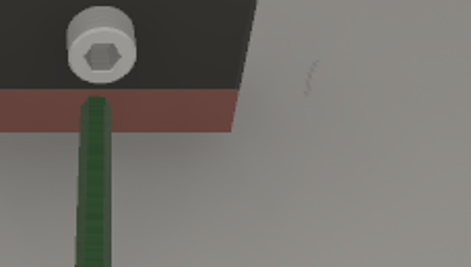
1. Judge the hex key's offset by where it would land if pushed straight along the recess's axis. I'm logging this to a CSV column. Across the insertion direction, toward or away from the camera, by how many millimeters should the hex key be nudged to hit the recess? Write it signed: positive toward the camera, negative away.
6

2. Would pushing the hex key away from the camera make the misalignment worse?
Yes

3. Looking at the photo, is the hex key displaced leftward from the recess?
Yes

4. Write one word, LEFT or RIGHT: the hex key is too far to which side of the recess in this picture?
LEFT

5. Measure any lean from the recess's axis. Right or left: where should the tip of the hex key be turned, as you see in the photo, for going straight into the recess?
left
